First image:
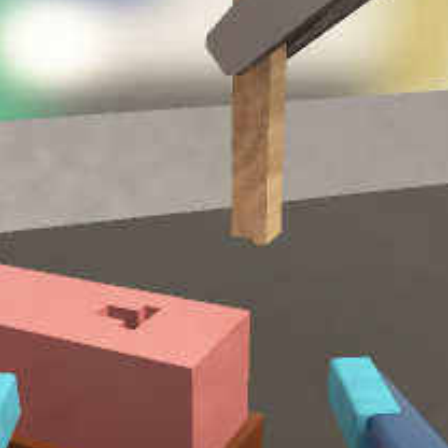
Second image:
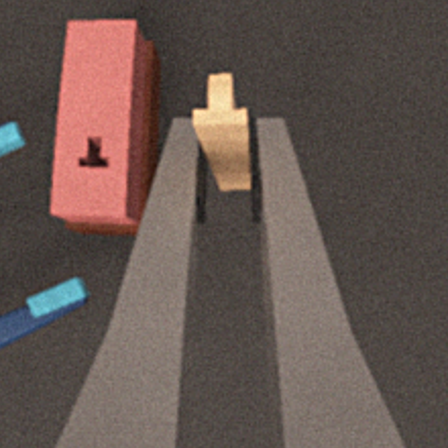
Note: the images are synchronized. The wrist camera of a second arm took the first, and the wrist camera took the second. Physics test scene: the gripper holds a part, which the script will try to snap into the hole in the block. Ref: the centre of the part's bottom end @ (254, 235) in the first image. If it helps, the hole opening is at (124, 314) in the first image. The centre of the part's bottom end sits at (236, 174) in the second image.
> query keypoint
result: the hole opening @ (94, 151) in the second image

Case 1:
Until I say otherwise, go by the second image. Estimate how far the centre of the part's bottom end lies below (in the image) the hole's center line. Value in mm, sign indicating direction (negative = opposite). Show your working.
Tip at (236, 174), hole at (94, 151)
Gap along the axis ≈ 2.2 mm
Pushed straight in, it lands at (236, 175)
Its miss has a component of 22.6 px down in the image
Scale that way ≈ 3.21 px/mm
Offset = 22.6 / 3.21 = 7.0 mm
So: 7.0
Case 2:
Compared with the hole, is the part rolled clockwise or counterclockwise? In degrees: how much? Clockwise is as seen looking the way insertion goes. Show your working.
Across its tip, its midline runs from (220, 174) to (251, 174)
Matched to the hole, that would run from (220, 174) to (251, 174)
So it's rolled about 0°
So: 0 deg
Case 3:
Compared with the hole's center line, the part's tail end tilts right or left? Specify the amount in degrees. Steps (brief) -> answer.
Tip at (236, 174)
50 mm back along its center line: (226, 131)
If it were straight, that would be at (232, 131)
The difference has a component of 5.5 px left
At about 4.74 px/mm, that's 5.5 / 4.74 = 1.2 mm
Its tail end leans asin(1.2 / 50) = 1° that way, so its tip points right
So: left, 1 deg
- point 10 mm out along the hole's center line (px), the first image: (121, 262)
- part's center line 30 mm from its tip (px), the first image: (256, 96)
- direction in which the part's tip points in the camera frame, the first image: [0.02, 0.89, 0.45]
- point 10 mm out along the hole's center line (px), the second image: (85, 144)
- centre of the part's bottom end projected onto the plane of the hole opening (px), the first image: (253, 245)
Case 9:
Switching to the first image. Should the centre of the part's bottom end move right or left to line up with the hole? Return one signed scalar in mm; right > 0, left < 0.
-26.0
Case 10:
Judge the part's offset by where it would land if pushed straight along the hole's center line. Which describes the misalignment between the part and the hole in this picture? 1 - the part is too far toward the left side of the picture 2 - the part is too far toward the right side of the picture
2
